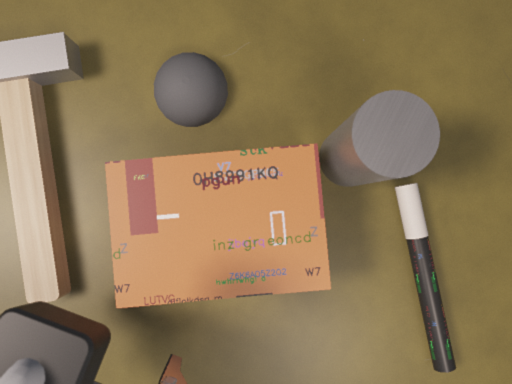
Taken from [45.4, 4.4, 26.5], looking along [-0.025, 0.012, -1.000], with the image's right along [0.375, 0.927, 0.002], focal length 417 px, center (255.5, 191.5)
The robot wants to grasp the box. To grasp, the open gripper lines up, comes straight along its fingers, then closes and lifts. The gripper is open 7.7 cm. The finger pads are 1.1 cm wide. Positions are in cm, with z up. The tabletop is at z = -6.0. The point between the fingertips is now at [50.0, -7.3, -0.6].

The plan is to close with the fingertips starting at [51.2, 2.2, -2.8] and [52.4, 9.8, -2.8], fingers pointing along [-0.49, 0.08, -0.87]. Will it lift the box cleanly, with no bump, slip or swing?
No
